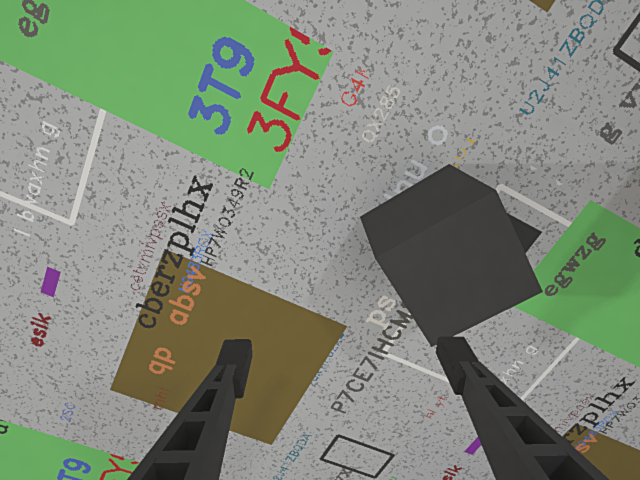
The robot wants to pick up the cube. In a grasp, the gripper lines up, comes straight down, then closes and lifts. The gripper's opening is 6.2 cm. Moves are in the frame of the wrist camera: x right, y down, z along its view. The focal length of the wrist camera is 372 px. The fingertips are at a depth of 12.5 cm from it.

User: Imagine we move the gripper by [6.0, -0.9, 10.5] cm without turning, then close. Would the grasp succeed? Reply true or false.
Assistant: false

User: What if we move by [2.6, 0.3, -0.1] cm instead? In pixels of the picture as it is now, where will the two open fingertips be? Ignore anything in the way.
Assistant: [329, 358] and [514, 356]

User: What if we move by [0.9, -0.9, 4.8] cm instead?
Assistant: [289, 298] and [422, 296]
